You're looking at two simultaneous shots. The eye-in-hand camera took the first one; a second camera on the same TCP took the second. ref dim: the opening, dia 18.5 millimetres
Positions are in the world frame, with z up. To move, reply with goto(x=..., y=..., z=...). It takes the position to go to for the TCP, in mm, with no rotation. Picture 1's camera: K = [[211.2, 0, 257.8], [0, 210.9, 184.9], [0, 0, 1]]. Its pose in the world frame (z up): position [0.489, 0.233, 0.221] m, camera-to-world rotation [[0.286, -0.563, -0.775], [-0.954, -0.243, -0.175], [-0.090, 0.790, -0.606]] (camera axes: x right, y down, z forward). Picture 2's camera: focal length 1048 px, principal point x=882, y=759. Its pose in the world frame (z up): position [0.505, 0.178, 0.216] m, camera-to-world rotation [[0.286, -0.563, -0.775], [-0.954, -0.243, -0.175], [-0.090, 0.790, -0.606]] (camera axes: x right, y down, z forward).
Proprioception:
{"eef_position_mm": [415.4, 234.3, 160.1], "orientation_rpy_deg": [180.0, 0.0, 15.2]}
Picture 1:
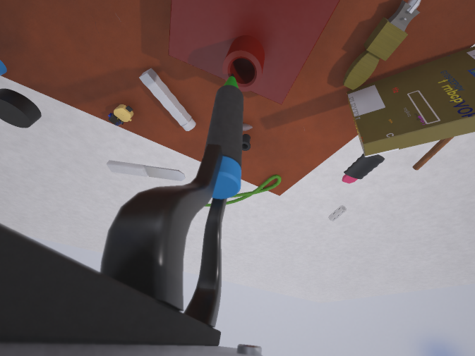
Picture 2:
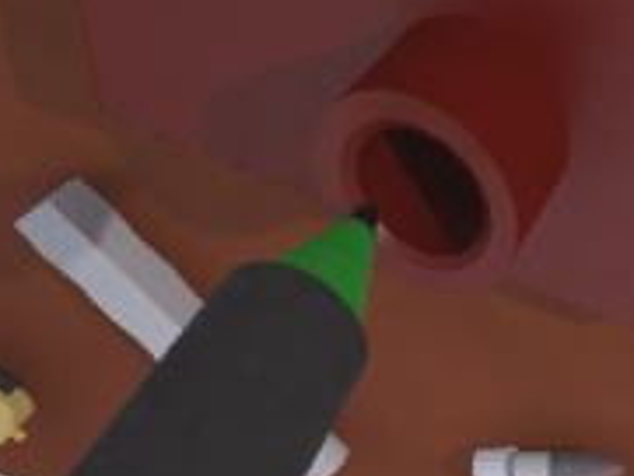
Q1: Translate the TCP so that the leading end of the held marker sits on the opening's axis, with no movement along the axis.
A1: goto(x=419.0, y=227.8, z=160.1)
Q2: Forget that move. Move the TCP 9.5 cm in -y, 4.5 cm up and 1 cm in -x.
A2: goto(x=405.4, y=139.3, z=205.1)
